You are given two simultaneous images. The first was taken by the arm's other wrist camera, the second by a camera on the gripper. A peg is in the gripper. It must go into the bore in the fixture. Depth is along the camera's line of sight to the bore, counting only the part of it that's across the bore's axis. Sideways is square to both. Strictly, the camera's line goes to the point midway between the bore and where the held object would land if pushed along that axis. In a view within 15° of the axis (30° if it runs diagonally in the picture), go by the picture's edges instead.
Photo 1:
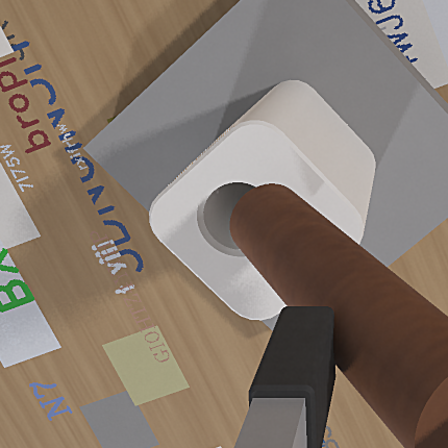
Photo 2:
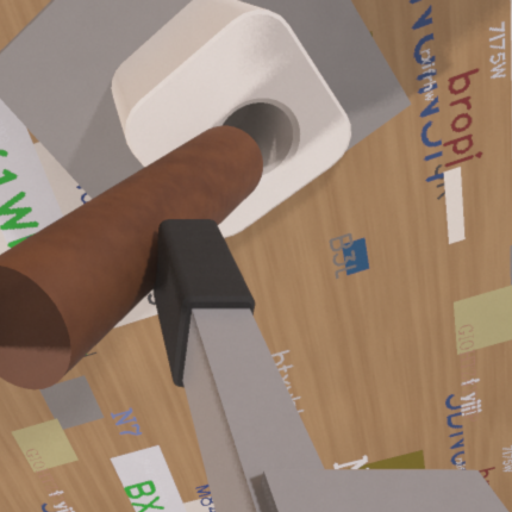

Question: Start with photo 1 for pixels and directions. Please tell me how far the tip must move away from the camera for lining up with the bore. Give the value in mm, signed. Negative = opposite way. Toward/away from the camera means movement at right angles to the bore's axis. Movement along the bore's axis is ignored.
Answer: 7.0

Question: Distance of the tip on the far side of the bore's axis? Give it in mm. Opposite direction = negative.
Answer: -7.0

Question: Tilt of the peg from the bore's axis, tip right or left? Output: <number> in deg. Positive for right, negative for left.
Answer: -26.9

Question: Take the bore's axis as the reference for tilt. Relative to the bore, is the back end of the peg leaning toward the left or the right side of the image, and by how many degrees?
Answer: Toward the right side, 26.9 degrees

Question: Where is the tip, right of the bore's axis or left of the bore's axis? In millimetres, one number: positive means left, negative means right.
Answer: -5.9

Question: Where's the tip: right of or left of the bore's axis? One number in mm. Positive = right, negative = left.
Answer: 5.9
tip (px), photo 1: (267, 219)
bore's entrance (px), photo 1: (238, 218)
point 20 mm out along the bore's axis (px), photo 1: (214, 255)
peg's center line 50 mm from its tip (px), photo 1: (370, 321)
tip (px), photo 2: (223, 165)
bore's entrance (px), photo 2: (255, 142)
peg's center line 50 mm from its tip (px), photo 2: (117, 247)
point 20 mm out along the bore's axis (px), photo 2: (283, 171)
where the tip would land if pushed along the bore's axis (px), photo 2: (216, 155)
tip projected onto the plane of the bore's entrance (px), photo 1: (274, 207)

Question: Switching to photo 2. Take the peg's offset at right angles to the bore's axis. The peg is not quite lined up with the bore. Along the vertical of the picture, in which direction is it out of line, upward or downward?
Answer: Downward

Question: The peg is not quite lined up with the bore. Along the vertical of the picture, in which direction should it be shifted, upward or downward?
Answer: Upward
